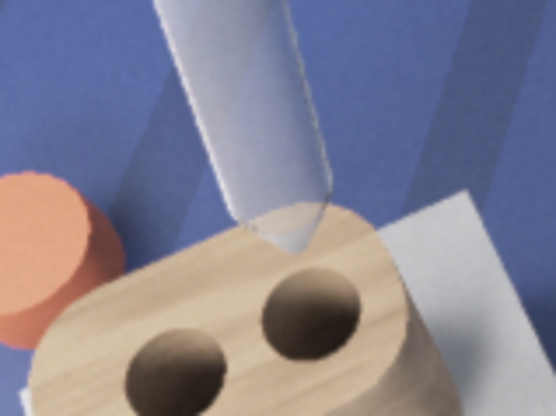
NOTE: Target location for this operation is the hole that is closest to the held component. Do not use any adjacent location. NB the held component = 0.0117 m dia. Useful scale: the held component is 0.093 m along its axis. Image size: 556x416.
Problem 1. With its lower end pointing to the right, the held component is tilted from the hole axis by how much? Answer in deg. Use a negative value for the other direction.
-3
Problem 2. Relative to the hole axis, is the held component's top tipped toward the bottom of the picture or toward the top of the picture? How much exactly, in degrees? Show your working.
Lower end at (296, 243)
30 mm back along its center line: (245, 78)
If it were straight, that would be at (220, 124)
The difference has a component of 48.1 px toward the top of the picture
At about 8.8 px/mm, that's 48.1 / 8.8 = 5.5 mm
Its top leans asin(5.5 / 30) = 11° that way, so its lower end points toward the bottom of the picture
=> Up, 11°
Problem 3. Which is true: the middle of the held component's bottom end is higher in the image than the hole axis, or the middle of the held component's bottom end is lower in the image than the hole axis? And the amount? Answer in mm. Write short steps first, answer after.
Lower end at (296, 243), hole at (311, 314)
Gap along the axis ≈ 13.3 mm
Pushed straight in, it lands at (323, 285)
Its miss has a component of 28.3 px toward the top of the picture
Scale that way ≈ 7.59 px/mm
Offset = 28.3 / 7.59 = 3.7 mm
=> Higher, 3.7 mm
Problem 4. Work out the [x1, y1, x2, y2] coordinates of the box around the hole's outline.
[261, 267, 361, 362]
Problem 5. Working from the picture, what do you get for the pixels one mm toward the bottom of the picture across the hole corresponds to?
7.7
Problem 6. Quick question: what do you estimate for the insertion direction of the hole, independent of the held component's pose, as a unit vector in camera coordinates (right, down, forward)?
[0.04, 0.48, 0.88]
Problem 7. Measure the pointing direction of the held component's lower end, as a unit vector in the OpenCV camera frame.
[-0.02, 0.63, 0.77]
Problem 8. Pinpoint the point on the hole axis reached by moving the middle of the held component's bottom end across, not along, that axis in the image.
(283, 273)
